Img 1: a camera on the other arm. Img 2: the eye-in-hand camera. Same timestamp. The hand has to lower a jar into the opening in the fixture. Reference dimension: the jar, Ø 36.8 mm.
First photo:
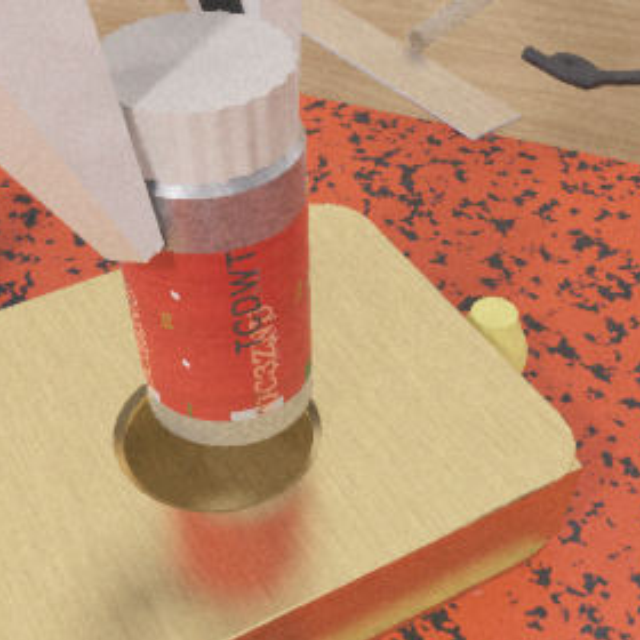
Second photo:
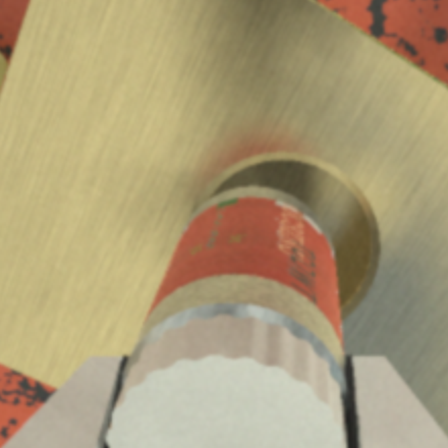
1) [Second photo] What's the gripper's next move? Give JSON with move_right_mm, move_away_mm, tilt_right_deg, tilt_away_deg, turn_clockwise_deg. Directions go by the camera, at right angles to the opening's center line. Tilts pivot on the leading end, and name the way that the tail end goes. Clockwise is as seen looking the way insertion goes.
{"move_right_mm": 6.2, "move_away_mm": -0.4, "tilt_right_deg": 1, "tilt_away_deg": -2, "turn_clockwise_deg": 0}
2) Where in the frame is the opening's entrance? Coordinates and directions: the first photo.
[218, 430]
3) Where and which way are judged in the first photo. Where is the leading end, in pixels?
[231, 392]
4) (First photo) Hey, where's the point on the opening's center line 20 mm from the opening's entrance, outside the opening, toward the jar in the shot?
[210, 366]
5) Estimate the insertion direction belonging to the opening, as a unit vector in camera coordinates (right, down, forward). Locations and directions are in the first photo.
[-0.01, 0.58, 0.82]
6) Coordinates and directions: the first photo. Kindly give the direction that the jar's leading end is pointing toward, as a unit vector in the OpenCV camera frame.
[0.01, 0.61, 0.80]
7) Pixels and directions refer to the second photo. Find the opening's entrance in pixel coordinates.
[283, 252]
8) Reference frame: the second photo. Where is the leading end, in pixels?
[256, 261]
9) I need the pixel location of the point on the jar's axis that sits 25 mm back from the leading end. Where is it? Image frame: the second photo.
[249, 308]
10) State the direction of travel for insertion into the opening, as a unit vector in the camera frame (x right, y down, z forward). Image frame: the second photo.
[0.00, -0.51, 0.86]
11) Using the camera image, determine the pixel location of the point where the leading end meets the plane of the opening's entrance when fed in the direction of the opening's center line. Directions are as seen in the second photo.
[257, 252]
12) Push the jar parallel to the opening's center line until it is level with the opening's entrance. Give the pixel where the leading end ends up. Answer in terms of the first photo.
[233, 413]
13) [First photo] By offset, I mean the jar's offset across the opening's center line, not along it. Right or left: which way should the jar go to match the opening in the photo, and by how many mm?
Left, 3.9 mm
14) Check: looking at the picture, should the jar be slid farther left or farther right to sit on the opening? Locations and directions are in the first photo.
Farther left
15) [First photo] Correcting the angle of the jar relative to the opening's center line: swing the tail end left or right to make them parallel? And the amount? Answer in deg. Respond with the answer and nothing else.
right, 1°
